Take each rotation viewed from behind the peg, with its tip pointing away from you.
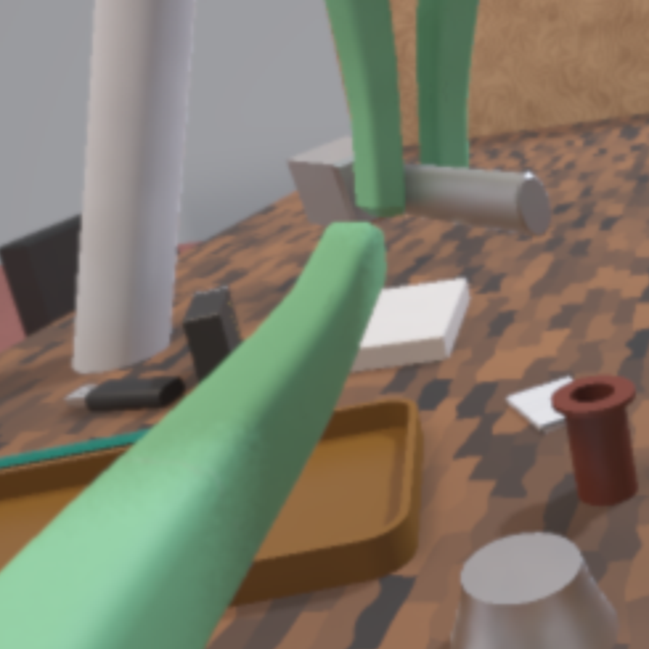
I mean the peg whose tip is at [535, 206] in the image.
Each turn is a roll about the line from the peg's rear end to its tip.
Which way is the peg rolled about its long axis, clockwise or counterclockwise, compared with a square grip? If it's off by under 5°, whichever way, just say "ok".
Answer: clockwise
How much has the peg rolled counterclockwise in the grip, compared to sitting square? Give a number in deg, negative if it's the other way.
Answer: -17
